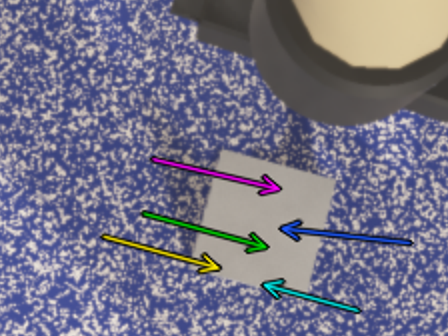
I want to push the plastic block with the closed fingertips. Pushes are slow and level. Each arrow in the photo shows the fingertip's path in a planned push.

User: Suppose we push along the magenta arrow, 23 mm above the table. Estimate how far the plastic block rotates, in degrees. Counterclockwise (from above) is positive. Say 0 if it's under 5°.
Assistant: -50

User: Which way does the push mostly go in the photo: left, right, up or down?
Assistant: right
